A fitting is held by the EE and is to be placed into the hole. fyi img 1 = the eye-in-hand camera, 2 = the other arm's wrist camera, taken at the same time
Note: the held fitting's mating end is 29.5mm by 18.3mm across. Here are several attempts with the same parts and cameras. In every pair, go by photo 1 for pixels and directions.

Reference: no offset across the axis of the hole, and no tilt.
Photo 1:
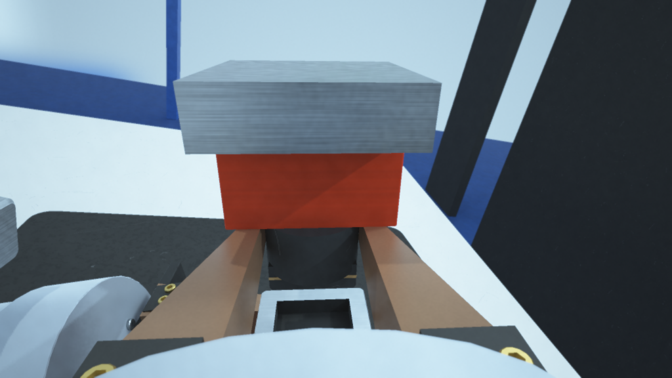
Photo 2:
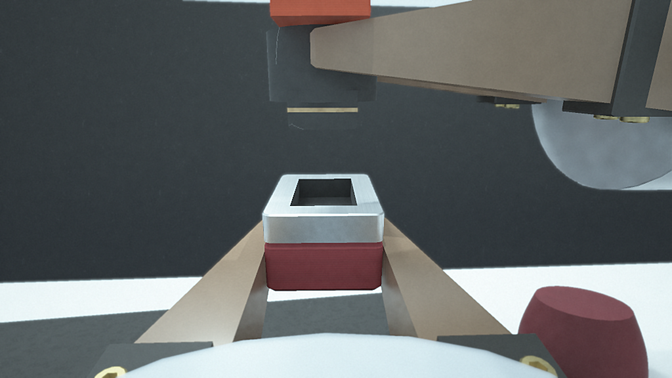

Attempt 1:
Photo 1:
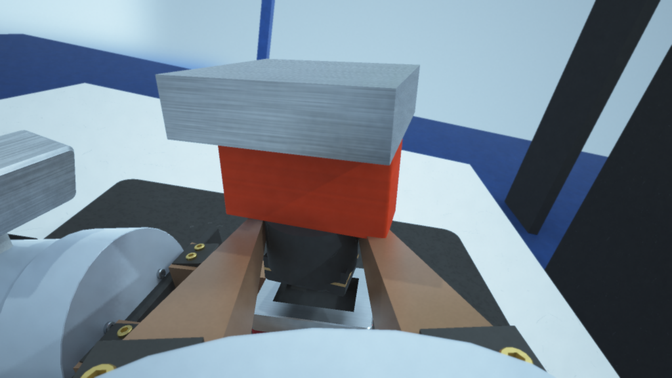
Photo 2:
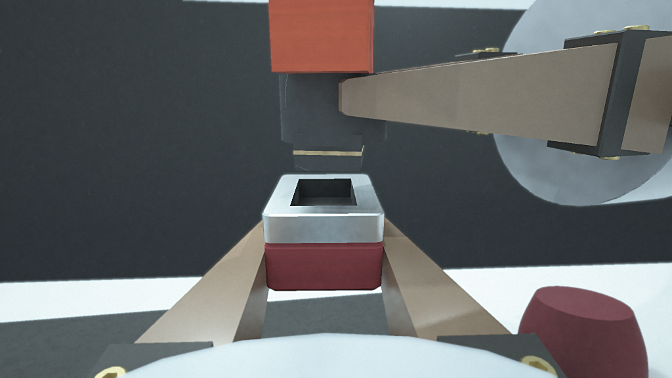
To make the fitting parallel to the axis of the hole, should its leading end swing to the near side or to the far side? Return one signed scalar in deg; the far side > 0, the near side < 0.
0.0
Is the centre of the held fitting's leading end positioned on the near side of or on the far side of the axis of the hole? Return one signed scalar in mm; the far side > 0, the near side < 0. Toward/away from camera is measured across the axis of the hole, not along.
-2.8
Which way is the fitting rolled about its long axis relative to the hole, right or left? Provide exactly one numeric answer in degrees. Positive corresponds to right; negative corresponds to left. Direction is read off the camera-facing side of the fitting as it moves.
-7.9
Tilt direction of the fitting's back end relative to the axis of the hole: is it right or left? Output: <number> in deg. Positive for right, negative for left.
0.0
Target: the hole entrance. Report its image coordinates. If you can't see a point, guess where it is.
(317, 289)

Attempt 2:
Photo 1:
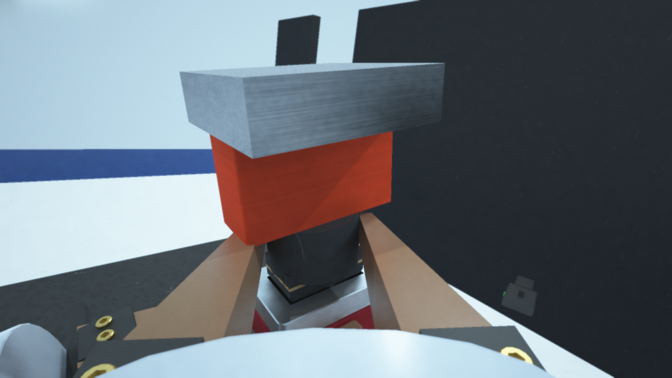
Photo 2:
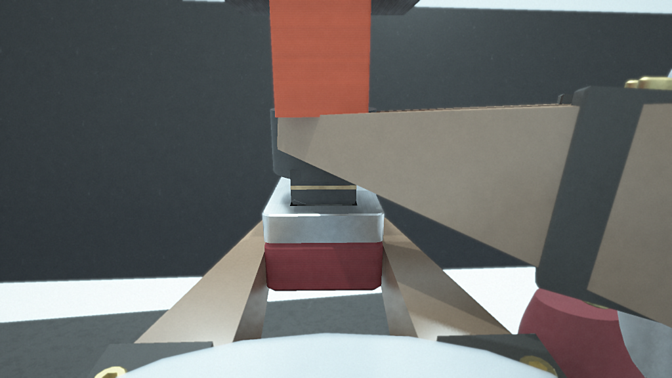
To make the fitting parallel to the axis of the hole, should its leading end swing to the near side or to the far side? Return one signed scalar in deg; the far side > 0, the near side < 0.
-0.3
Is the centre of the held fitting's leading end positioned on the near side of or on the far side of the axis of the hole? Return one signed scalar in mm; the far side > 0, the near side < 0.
0.0
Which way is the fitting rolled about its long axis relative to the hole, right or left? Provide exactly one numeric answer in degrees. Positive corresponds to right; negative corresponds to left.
0.0
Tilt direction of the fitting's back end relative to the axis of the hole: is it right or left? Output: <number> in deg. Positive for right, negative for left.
-0.6
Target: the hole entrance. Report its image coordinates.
(315, 275)

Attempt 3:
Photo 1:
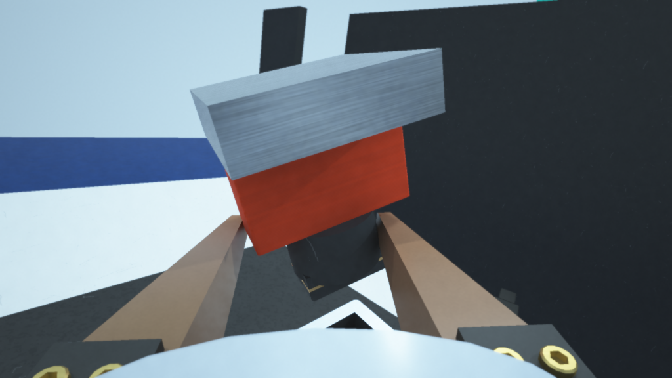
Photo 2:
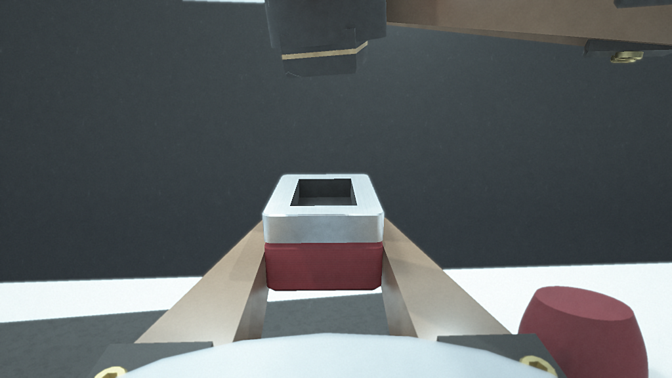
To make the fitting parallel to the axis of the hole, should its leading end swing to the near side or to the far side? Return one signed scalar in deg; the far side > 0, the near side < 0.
-1.4
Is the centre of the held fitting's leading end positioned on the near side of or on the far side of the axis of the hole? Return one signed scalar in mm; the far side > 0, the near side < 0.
-3.6
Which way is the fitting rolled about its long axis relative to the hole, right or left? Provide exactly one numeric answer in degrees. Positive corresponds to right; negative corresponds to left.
-11.4
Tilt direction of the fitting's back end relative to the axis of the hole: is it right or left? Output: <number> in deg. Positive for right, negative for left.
-10.3
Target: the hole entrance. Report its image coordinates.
(341, 340)
